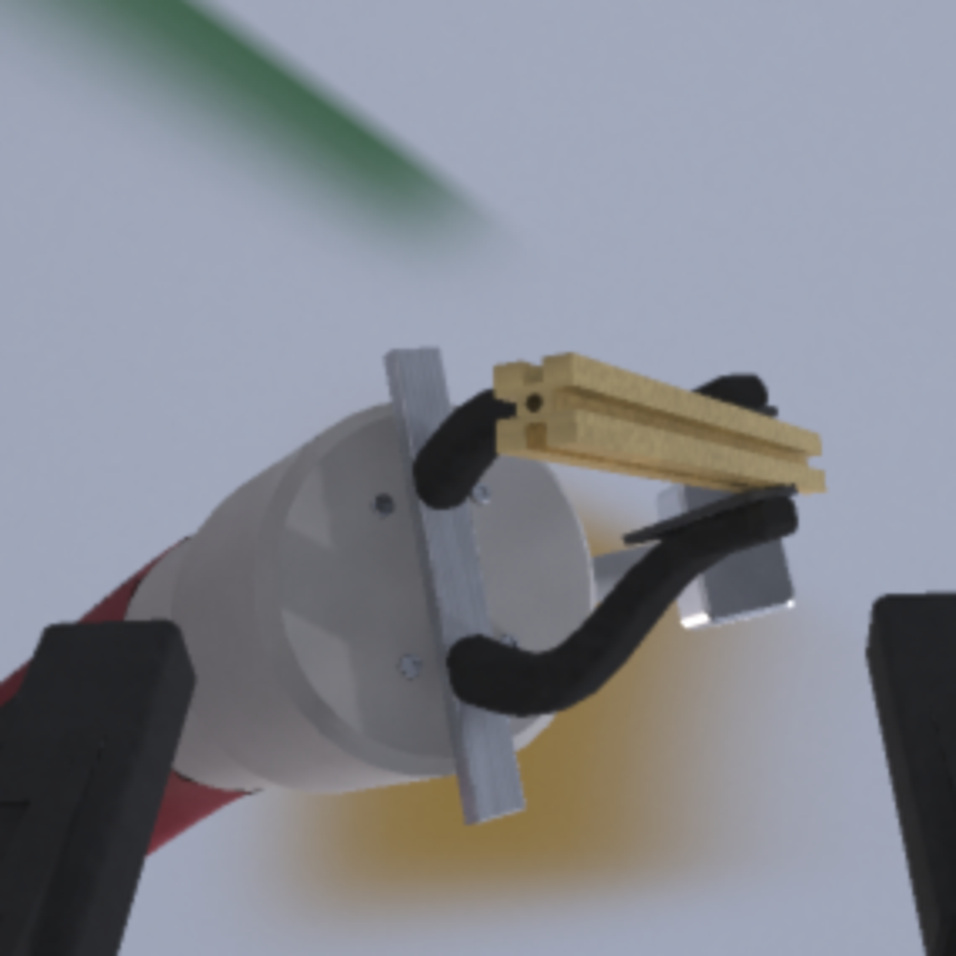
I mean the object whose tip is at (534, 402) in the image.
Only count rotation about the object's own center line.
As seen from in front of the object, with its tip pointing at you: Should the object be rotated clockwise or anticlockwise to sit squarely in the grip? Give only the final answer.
anticlockwise

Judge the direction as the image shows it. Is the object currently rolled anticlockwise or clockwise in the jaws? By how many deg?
8° clockwise

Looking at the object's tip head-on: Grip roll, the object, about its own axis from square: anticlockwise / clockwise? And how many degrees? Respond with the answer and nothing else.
8° clockwise

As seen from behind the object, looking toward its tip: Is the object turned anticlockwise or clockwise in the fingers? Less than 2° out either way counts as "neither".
anticlockwise

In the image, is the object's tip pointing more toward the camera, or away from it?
toward
